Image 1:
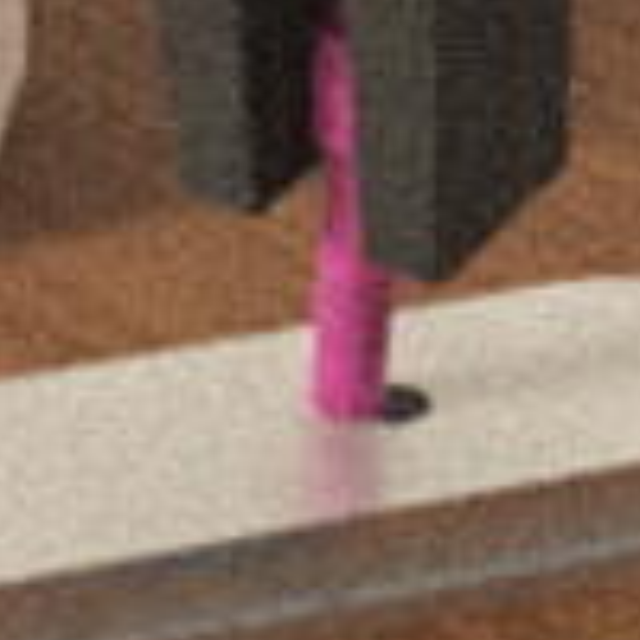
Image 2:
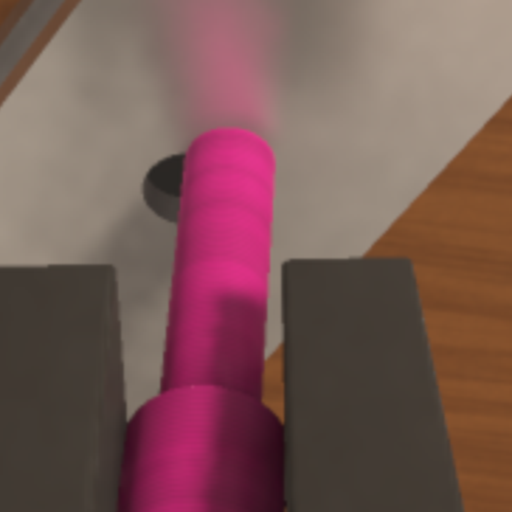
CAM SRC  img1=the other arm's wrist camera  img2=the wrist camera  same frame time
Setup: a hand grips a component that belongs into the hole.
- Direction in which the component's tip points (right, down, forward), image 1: [-0.05, 0.90, 0.44]
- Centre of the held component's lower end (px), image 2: [230, 162]
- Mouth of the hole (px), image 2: [189, 189]
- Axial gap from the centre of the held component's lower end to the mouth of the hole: 0 mm
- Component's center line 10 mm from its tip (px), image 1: [356, 293]
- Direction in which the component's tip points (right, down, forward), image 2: [0.04, -0.62, 0.79]
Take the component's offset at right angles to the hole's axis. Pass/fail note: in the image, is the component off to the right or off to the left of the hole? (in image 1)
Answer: Off to the left
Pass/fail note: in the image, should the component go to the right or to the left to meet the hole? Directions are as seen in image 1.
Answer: To the right
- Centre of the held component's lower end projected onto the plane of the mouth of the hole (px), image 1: [346, 405]
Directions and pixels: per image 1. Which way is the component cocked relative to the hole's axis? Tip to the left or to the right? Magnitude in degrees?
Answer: 4 degrees left
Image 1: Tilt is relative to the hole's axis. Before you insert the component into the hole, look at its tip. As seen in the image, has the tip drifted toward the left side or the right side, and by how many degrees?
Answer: The left side, 4 degrees
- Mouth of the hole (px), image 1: [393, 403]
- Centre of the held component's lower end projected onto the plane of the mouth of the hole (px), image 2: [230, 159]
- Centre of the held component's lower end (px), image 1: [346, 401]
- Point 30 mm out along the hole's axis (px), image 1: [400, 62]
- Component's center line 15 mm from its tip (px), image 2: [216, 324]
